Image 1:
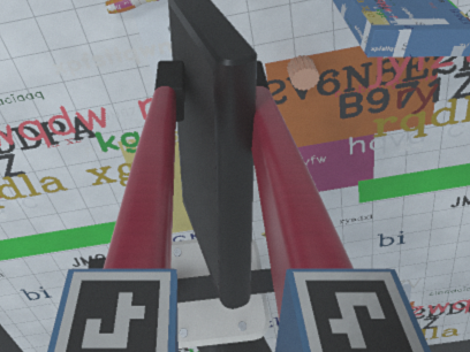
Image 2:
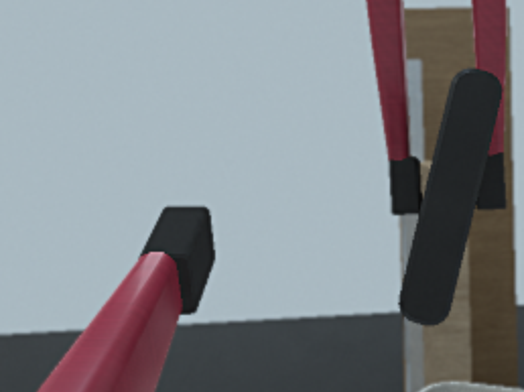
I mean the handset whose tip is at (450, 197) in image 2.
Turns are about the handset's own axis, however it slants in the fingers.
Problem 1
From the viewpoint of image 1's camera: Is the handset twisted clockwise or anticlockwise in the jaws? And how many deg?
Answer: Anticlockwise, 17°
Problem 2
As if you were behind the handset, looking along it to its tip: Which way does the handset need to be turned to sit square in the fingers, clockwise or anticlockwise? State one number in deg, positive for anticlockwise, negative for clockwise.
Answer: -17
